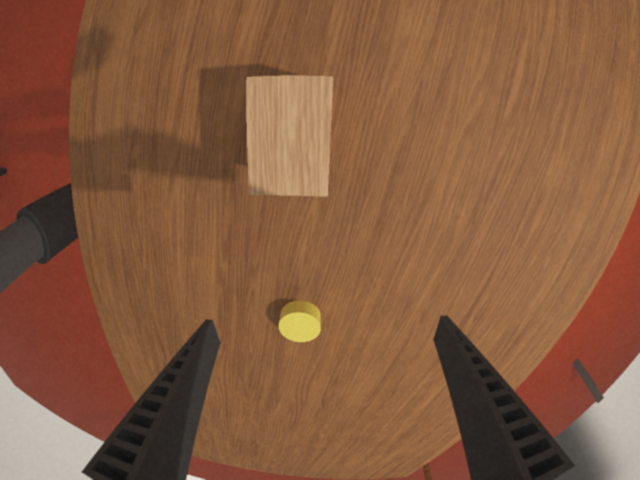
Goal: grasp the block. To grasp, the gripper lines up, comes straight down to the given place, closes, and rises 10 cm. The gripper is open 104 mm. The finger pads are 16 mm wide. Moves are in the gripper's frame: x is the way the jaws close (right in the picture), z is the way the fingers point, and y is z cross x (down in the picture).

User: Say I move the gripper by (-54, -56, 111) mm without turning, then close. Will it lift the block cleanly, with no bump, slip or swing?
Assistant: No.

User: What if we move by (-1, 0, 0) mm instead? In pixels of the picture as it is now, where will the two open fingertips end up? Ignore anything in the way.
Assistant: (214, 331) and (434, 328)

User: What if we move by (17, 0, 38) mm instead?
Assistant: (264, 285) and (442, 280)

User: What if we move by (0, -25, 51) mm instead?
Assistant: (234, 237) and (415, 233)

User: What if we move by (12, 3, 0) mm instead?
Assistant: (240, 337) and (456, 329)
